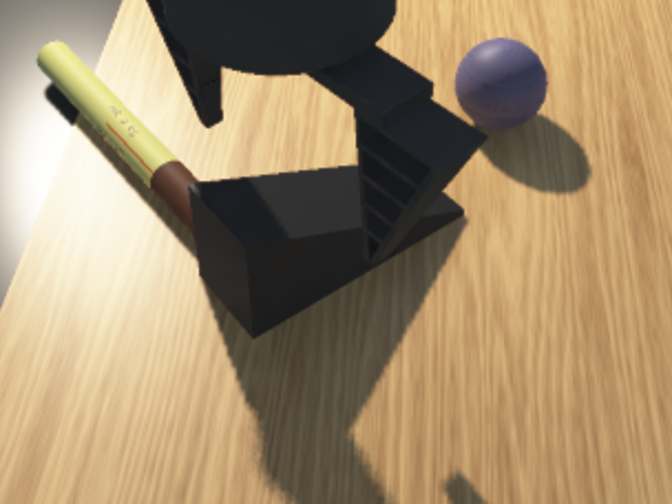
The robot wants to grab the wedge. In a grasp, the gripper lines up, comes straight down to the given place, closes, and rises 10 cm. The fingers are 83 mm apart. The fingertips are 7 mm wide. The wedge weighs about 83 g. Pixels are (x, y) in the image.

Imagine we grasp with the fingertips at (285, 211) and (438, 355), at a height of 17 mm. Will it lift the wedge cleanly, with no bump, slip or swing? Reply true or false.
false
